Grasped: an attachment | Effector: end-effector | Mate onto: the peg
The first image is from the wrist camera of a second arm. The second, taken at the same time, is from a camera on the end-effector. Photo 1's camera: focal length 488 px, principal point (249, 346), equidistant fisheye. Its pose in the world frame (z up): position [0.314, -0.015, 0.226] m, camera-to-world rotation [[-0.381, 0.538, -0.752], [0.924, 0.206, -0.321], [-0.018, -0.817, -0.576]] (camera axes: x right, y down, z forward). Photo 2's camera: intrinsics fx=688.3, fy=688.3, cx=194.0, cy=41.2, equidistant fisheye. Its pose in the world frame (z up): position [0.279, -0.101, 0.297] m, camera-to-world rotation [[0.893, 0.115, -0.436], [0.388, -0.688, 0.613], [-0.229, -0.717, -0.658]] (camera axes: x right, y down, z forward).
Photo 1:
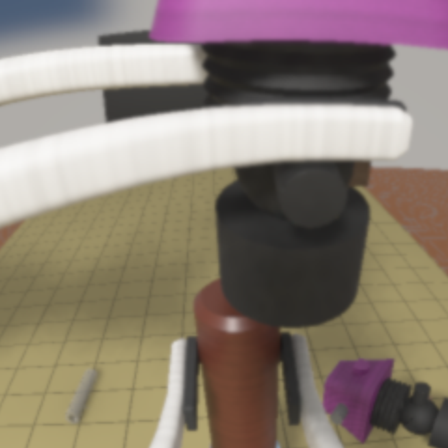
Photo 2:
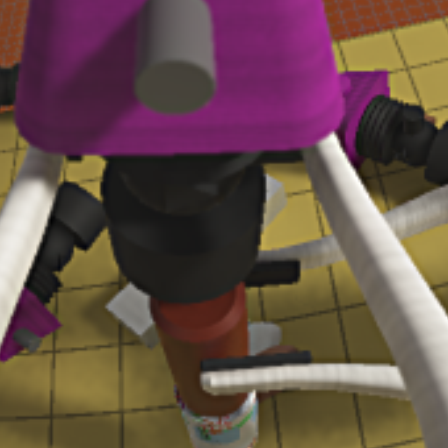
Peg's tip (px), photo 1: (236, 295)
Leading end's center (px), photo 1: (289, 280)
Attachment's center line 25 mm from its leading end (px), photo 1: (294, 181)
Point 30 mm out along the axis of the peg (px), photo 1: (231, 170)
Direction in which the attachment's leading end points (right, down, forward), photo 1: [0.02, 0.67, 0.74]
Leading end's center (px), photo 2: (185, 238)
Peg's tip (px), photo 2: (196, 293)
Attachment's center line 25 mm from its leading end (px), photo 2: (182, 167)
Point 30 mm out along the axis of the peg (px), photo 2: (180, 214)
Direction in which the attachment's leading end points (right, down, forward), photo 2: [0.01, 0.73, 0.68]
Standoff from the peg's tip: 2.3 mm
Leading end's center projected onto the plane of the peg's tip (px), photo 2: (186, 243)
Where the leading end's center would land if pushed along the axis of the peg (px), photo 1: (289, 288)
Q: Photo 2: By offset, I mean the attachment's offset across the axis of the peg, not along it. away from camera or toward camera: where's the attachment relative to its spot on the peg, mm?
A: away from camera, 12.1 mm
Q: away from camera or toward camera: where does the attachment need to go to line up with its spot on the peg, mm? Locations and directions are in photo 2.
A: toward camera, 12.1 mm
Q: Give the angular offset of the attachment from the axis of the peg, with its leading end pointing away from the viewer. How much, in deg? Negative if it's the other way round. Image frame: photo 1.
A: 4.3
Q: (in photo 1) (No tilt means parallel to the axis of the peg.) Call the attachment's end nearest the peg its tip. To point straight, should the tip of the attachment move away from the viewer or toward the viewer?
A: toward
